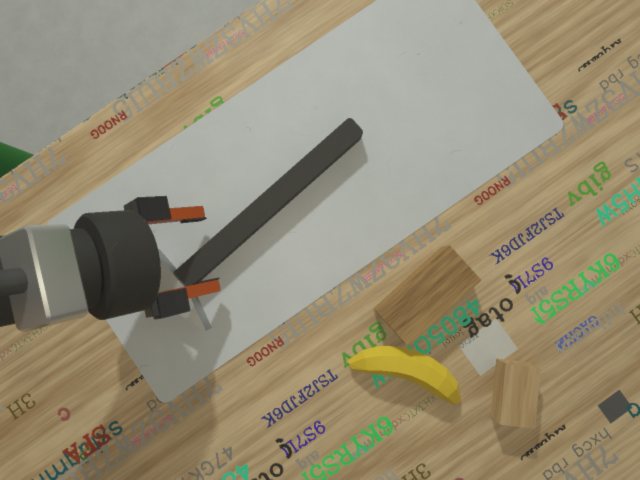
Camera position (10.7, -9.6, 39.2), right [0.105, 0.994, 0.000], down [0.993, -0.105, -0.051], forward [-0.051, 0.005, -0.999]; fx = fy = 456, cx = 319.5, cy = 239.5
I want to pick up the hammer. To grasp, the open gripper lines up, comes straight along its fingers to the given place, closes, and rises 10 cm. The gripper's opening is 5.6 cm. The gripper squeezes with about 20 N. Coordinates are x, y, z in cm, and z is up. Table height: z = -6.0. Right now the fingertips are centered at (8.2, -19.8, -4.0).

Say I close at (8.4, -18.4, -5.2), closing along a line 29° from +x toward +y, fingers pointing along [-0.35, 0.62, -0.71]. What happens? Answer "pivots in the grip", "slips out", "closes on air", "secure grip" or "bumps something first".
secure grip
